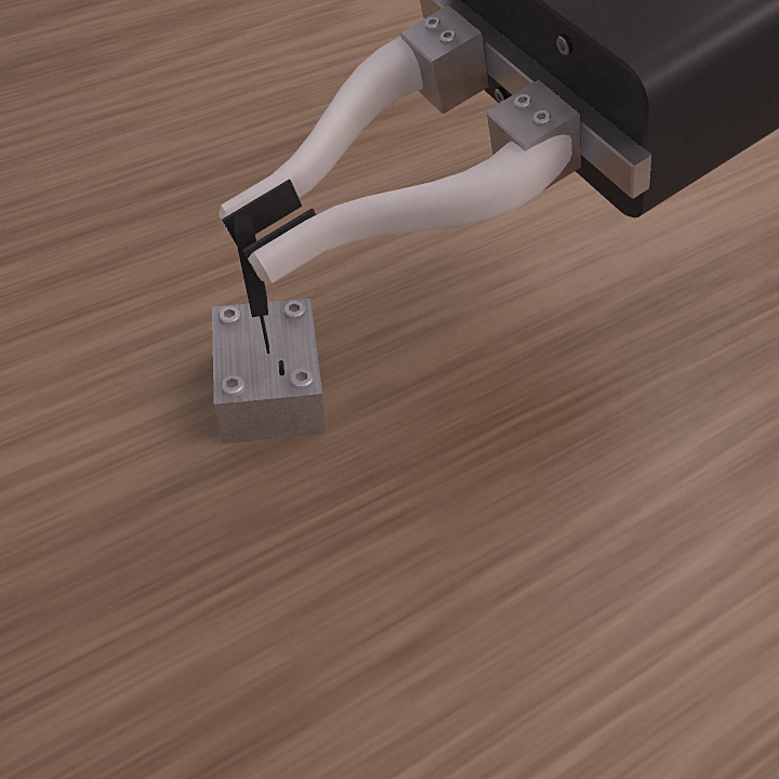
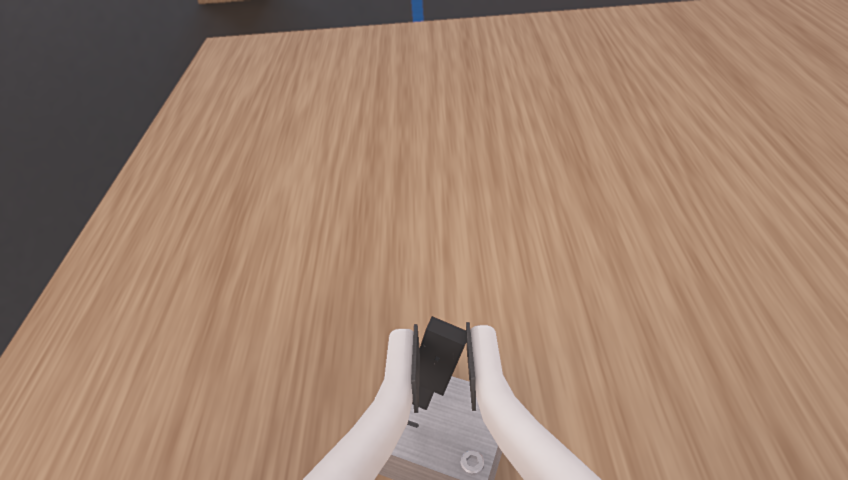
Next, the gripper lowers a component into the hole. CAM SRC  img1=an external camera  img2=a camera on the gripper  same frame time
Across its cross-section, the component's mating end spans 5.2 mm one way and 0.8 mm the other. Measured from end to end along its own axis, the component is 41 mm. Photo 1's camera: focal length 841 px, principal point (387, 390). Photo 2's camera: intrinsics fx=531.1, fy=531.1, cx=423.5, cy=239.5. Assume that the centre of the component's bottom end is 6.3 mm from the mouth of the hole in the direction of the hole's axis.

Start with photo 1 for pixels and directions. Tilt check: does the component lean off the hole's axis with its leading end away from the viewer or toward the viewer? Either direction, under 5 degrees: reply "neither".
toward
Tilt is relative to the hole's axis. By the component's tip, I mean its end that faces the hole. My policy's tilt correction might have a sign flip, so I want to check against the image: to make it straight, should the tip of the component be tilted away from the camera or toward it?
The tip should be tilted away from the camera.
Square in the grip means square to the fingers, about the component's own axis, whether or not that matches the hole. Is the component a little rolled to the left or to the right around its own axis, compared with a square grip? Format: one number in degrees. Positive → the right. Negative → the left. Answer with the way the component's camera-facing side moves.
-21
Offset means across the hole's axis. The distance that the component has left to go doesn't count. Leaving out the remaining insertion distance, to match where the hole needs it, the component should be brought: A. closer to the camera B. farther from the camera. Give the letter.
A
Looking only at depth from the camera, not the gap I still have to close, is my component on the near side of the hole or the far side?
It's on the far side.
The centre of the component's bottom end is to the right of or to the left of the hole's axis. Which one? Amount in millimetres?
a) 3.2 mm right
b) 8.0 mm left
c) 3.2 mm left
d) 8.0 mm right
c
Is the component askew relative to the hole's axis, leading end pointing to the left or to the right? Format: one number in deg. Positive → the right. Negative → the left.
+3
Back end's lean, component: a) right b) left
b
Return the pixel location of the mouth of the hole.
(281, 367)
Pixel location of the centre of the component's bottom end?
(268, 348)
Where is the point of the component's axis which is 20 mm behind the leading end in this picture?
(256, 290)
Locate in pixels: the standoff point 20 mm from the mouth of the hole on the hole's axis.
(276, 321)
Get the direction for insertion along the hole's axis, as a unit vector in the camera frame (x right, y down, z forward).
[-0.02, 0.62, 0.78]
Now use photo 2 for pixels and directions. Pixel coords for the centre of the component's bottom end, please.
(419, 406)
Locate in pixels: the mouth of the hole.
(410, 423)
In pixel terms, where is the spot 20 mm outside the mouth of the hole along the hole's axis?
(404, 389)
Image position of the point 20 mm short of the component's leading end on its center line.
(432, 372)
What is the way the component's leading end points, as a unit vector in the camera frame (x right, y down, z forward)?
[-0.19, 0.69, 0.70]
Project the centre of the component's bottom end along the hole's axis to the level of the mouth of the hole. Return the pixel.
(420, 416)
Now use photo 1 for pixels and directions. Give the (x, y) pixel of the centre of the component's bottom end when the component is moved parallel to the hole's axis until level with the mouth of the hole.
(270, 362)
